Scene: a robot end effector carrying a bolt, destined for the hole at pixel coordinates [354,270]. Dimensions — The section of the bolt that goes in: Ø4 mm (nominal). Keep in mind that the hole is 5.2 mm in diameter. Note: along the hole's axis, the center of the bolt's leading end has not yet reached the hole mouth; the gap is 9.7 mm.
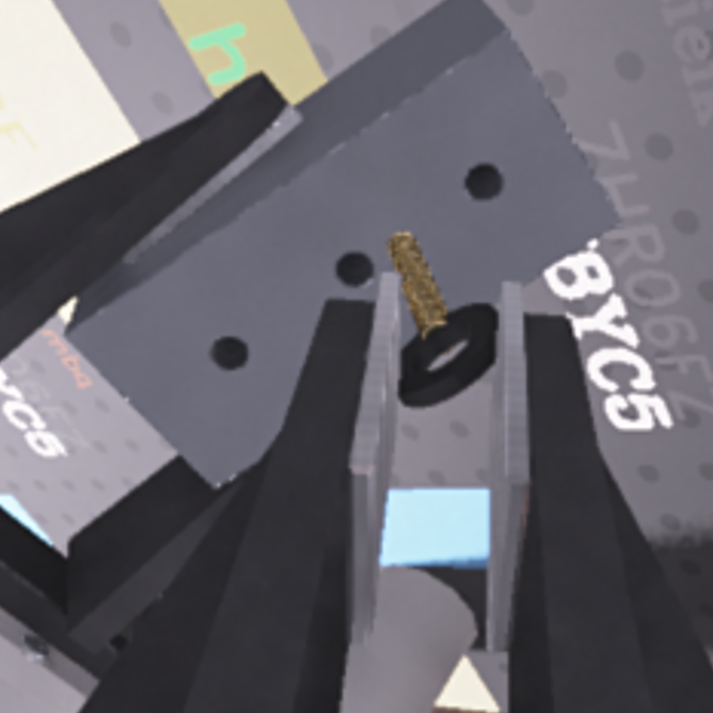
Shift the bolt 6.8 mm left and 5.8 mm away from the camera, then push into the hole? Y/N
No. Swing the bolt's back end 2° left and 2° away from the camera, pivoting on its tip. Then make that move, and push it straight in.
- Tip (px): (402, 245)
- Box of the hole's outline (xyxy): [336, 252, 373, 287]
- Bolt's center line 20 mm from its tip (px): (424, 299)
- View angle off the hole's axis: 22°
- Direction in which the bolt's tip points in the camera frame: [-0.24, -0.47, 0.85]
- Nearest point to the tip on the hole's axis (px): (359, 297)
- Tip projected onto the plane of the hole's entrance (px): (395, 220)
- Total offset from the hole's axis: 9.0 mm
